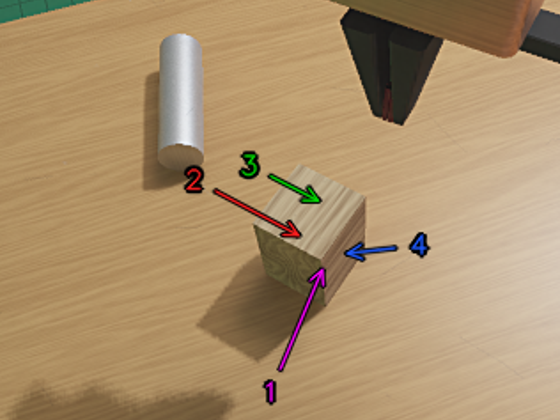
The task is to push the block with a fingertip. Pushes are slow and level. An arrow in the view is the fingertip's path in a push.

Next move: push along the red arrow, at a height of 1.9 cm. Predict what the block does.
It slides along with almost no turn.
